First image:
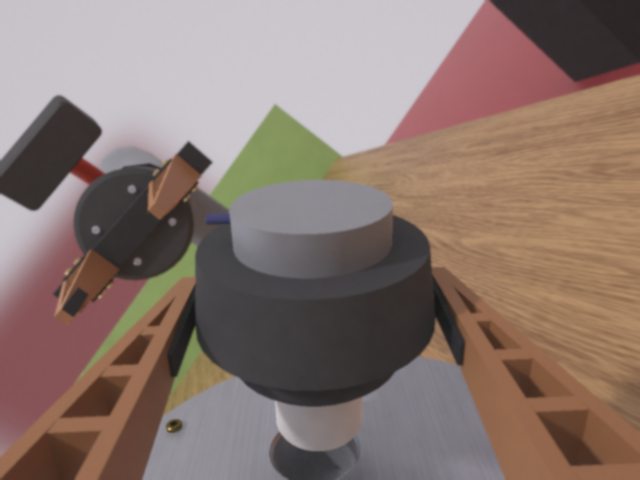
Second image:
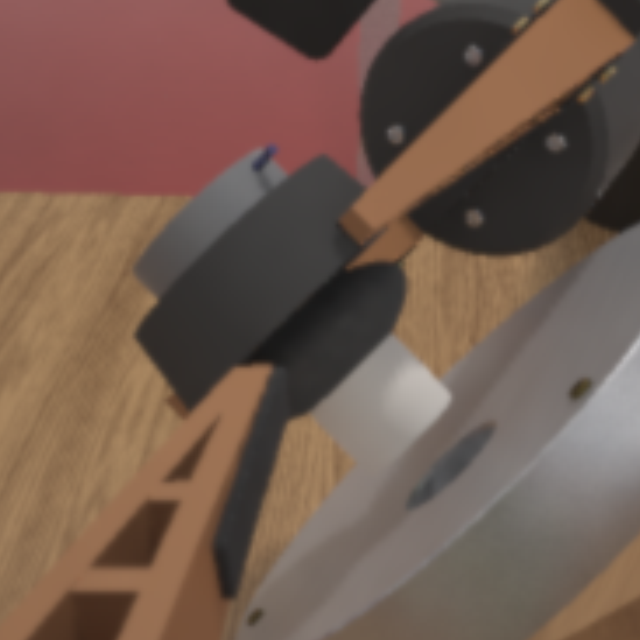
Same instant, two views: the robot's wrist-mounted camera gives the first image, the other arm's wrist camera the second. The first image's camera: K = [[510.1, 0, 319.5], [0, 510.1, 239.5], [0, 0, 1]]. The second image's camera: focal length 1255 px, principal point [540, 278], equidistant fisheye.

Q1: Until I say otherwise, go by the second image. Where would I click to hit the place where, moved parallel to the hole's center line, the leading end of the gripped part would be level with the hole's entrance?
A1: [444, 469]
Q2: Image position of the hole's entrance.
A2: [450, 465]
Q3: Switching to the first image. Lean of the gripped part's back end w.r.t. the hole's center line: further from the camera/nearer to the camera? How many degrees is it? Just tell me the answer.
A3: Nearer, 3 degrees
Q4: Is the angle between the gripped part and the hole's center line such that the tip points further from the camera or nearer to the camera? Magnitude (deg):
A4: Further, 3 degrees
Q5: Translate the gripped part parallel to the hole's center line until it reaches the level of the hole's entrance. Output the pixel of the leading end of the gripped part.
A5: [321, 447]
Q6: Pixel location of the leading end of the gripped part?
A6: [319, 419]
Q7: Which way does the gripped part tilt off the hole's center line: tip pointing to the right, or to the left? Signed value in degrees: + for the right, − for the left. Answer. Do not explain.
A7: -2
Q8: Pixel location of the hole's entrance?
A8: [314, 447]
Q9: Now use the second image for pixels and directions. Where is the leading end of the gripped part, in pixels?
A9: [411, 436]
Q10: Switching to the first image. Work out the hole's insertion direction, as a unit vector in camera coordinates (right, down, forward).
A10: [0.06, 0.93, 0.35]
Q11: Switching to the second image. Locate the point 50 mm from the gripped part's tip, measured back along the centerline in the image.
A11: [238, 255]
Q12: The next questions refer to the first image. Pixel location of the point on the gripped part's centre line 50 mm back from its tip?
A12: [313, 252]
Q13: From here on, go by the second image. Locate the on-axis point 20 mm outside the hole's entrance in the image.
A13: [381, 394]
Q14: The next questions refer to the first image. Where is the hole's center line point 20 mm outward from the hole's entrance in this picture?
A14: [309, 388]
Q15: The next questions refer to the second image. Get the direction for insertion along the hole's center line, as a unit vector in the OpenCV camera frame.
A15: [0.68, 0.72, 0.14]
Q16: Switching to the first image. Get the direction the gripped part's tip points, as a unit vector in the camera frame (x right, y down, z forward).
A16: [0.03, 0.92, 0.39]
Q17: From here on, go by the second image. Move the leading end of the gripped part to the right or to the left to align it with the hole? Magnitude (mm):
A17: Right, 1 mm
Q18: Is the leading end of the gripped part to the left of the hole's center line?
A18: Yes
